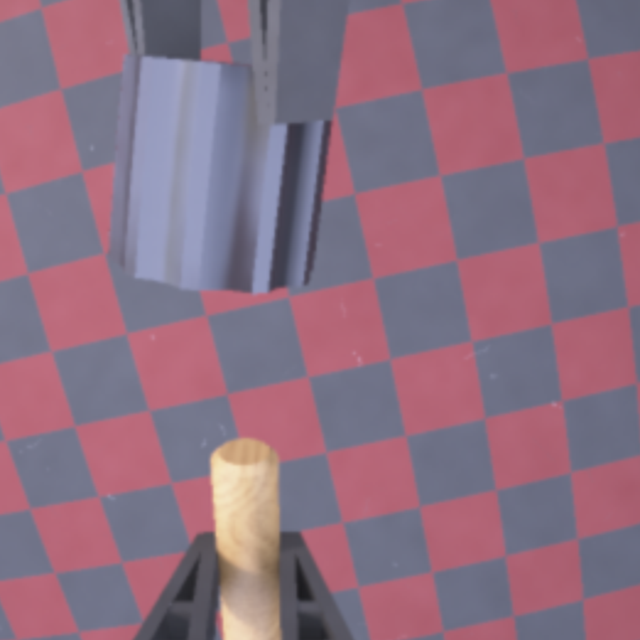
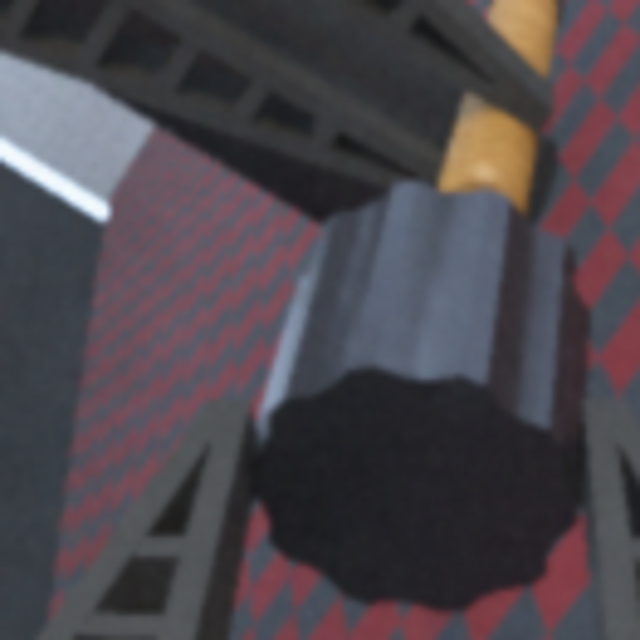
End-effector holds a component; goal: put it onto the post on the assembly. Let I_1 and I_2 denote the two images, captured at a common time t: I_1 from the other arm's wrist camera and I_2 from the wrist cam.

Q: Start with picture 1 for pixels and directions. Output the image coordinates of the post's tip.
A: [244, 451]

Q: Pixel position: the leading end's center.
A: [211, 263]

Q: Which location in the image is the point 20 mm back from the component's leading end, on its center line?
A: [229, 84]

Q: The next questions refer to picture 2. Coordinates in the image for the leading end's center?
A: [444, 305]

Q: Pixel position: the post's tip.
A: [478, 211]

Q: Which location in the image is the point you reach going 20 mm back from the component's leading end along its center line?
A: [414, 475]

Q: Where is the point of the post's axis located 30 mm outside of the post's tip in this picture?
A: [442, 368]

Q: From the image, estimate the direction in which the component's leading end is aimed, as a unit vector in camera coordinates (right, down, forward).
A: [0.09, -0.47, 0.88]

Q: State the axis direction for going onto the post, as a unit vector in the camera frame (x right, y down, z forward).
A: [0.10, -0.32, 0.94]

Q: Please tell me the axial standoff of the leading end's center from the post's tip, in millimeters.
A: 26 mm

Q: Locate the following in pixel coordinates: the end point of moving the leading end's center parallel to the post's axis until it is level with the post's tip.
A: [476, 177]

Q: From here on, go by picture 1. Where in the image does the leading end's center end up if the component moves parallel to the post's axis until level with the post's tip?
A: [221, 461]

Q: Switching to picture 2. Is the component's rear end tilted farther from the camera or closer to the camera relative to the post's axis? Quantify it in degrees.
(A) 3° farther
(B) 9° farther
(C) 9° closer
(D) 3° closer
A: B

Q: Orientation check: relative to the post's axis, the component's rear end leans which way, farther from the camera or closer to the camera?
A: farther

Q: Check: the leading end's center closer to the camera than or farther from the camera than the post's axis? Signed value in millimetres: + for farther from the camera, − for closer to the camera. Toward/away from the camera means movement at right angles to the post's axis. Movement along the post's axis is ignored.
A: -3

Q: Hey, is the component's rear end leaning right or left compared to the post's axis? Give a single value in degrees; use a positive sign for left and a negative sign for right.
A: -2

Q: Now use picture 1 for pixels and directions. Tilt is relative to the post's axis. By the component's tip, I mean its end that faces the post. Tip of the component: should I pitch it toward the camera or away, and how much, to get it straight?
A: Away, 5°

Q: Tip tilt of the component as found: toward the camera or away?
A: As found, the tip is tilted 5° toward the camera.

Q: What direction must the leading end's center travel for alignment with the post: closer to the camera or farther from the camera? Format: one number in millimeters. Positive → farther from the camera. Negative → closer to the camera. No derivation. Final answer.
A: 2
